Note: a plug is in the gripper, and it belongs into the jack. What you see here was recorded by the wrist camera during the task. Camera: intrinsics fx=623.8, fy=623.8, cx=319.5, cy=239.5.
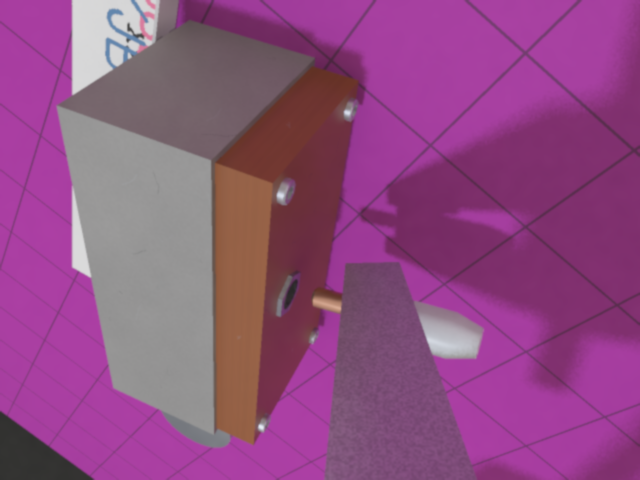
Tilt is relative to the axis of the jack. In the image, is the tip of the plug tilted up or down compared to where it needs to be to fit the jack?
down
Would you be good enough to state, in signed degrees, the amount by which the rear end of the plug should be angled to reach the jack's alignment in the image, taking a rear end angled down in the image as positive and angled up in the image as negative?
+5°
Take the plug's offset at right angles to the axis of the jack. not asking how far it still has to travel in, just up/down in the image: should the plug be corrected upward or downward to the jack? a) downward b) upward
a
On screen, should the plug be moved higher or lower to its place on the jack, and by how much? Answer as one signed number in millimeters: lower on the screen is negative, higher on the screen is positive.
-1.9 mm
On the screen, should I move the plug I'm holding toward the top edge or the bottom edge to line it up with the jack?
bottom
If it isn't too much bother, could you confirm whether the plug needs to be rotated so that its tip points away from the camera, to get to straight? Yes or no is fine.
No
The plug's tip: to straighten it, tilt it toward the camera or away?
Toward, by 7°.
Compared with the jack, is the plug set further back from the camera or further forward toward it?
Further back
